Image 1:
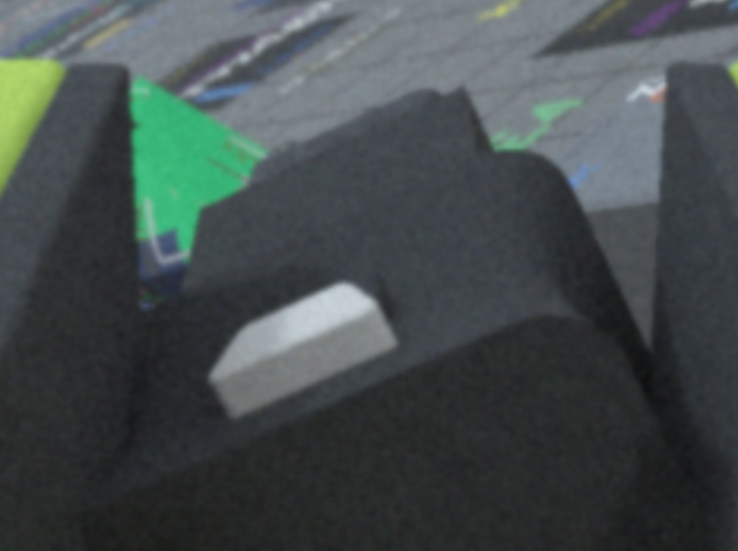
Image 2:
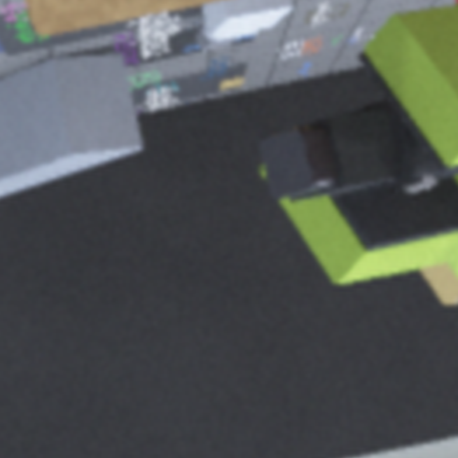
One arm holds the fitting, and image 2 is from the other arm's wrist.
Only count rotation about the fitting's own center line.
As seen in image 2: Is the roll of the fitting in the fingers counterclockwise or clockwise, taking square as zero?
Clockwise

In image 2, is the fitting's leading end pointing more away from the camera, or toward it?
Toward

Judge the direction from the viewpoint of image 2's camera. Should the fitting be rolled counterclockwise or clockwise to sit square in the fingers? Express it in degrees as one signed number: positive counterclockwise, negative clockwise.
26

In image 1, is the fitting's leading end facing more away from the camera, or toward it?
Away

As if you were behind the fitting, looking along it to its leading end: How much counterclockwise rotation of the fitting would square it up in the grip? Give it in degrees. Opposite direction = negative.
-26
